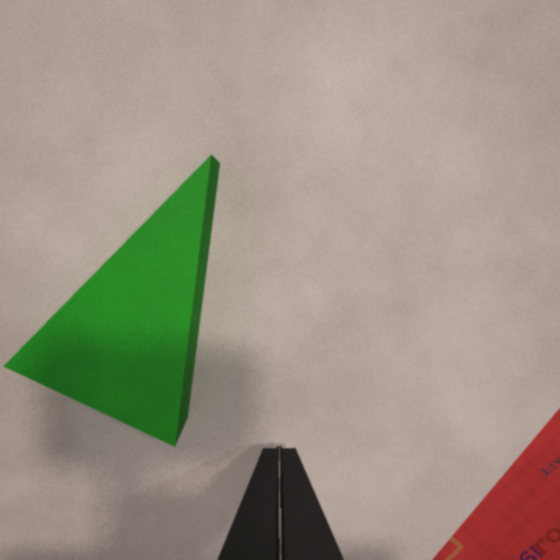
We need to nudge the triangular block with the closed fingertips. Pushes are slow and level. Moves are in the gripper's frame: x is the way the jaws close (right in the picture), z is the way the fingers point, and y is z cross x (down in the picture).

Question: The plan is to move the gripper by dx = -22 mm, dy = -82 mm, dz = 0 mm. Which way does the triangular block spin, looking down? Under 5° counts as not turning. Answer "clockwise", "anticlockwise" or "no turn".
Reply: anticlockwise
